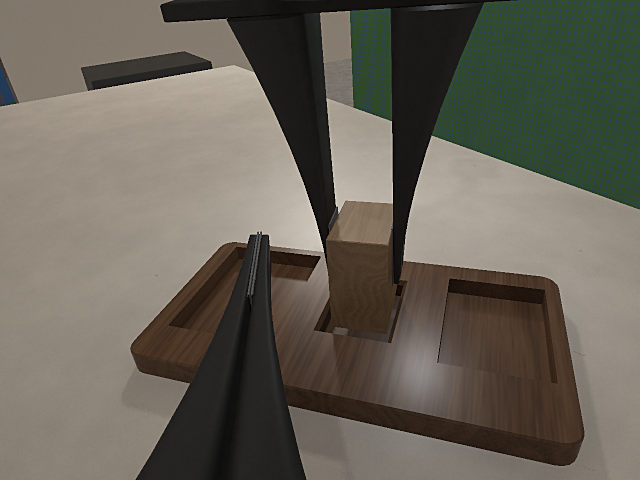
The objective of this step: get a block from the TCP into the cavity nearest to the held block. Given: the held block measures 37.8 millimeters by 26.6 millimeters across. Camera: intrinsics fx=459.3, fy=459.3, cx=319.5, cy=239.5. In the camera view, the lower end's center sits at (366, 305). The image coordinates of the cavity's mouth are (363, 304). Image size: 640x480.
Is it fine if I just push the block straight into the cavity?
Not yet. Turn the block 3° clockwise, as seen from its rear end. Then push it straight in.

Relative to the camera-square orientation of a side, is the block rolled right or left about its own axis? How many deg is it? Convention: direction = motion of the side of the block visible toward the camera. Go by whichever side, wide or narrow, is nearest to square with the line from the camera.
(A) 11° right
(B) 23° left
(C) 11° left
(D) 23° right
C

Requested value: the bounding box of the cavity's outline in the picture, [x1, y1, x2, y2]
[318, 275, 403, 339]

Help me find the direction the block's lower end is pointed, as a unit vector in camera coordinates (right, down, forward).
[0.06, 0.85, 0.52]

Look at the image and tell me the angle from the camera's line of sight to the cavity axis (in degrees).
51

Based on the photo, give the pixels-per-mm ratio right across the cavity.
2.0

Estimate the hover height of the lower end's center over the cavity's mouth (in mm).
0.3

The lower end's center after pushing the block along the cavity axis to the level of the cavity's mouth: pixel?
(366, 306)
